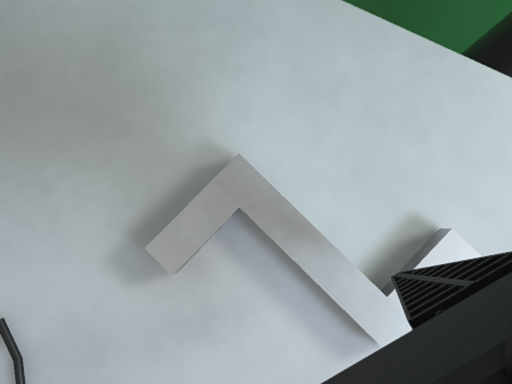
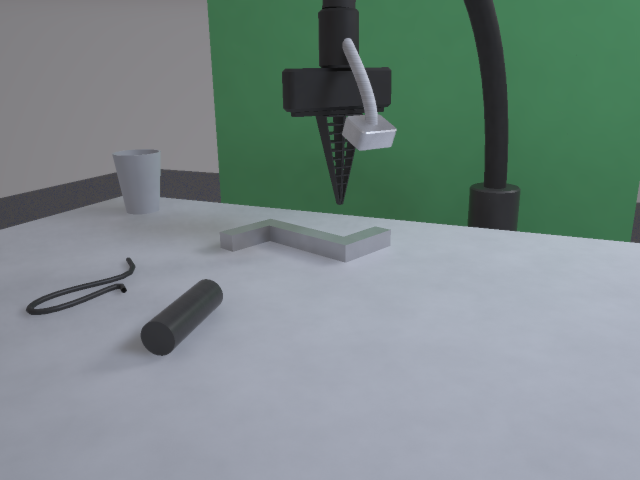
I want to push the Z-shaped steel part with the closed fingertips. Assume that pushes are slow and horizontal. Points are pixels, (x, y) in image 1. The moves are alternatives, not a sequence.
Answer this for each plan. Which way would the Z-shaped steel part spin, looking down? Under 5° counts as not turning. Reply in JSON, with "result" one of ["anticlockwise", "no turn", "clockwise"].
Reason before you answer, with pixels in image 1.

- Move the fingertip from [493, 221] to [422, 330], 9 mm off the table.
Center of mass: [310, 251]
Looking along the push, its line passes 96 mm left of the center of mass.
Pushing on the left turns it clockwise.
Answer: {"result": "clockwise"}

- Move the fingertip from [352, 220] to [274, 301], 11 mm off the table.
Center of mass: [310, 251]
Looking along the push, its line passes 6 mm left of the center of mass.
Pushing on the left turns it clockwise.
Answer: {"result": "clockwise"}

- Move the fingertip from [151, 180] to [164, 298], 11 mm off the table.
Center of mass: [310, 251]
Looking along the push, its line passes 107 mm right of the center of mass.
Pushing on the right turns it counterclockwise.
Answer: {"result": "anticlockwise"}

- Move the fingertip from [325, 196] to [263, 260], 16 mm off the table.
Center of mass: [310, 251]
Looking along the push, its line passes 20 mm right of the center of mass.
Pushing on the right turns it counterclockwise.
Answer: {"result": "anticlockwise"}

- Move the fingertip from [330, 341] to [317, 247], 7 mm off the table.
Center of mass: [310, 251]
Looking along the push, its line passes 6 mm right of the center of mass.
Pushing on the right turns it counterclockwise.
Answer: {"result": "anticlockwise"}

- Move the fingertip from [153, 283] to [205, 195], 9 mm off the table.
Center of mass: [310, 251]
Looking along the push, its line passes 85 mm left of the center of mass.
Pushing on the left turns it clockwise.
Answer: {"result": "clockwise"}
